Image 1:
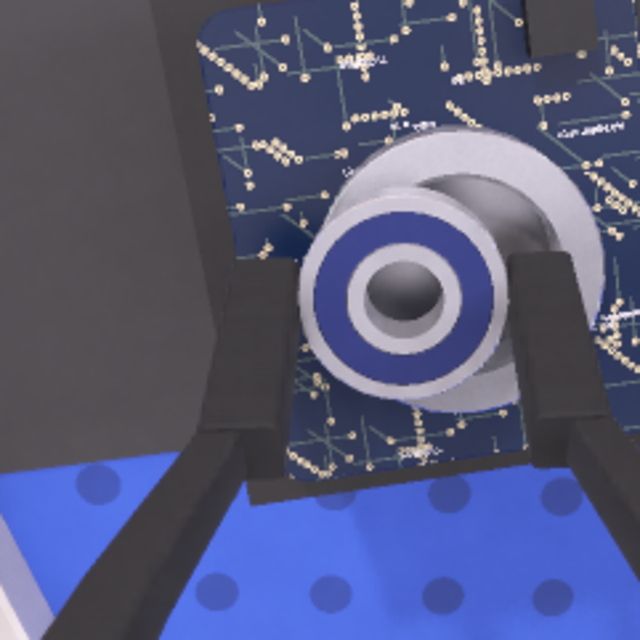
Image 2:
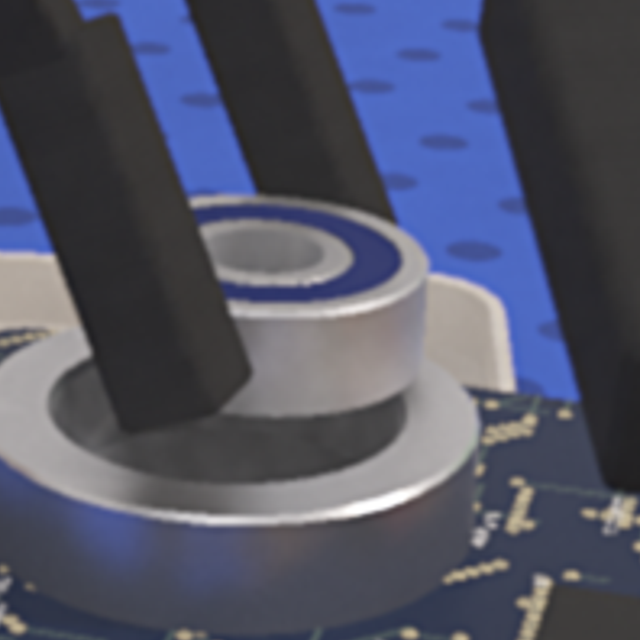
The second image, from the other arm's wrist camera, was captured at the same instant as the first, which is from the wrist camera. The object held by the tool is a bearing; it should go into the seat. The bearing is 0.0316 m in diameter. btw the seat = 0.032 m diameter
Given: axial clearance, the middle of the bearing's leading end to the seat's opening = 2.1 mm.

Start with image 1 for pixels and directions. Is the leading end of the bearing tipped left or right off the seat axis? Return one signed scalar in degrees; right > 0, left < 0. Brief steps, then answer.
Leading end at x=404, y=284
10 mm back along its center line: x=404, y=300
If it were straight, that would be at x=404, y=301
The difference has a component of 0.7 px left
At about 6.77 px/mm, that's 0.7 / 6.77 = 0.1 mm
Its tail end leans asin(0.1 / 10) = 1° that way, so its leading end points right
=> 1
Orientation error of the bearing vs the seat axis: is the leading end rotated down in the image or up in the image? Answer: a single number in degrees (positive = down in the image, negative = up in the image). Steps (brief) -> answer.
Leading end at x=404, y=284
10 mm back along its center line: x=404, y=300
If it were straight, that would be at x=404, y=301
The difference has a component of 0.8 px up in the image
At about 6.5 px/mm, that's 0.8 / 6.5 = 0.1 mm
Its tail end leans asin(0.1 / 10) = 1° that way, so its leading end points down in the image
=> 1
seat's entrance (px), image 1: x=461, y=277
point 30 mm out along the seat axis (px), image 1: x=475, y=331
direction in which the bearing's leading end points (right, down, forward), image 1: [-0.06, -0.21, 0.98]
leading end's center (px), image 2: x=257, y=347
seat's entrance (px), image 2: x=226, y=404
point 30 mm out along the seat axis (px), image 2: x=235, y=97
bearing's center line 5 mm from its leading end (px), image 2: x=260, y=298
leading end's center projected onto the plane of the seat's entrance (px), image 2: x=257, y=367
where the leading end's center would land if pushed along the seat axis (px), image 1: x=404, y=281
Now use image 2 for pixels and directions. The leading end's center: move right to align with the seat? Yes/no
no
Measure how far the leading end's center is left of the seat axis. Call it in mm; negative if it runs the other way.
-2.8
